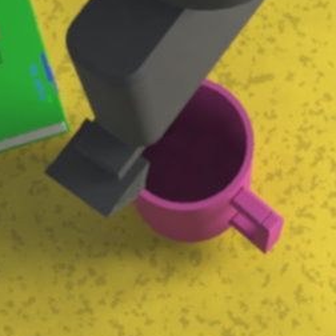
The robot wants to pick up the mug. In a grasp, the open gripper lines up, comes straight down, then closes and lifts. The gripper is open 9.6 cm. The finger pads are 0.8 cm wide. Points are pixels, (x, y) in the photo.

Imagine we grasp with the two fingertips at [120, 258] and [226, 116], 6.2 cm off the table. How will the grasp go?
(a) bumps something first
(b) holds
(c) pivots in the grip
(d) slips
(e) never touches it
a
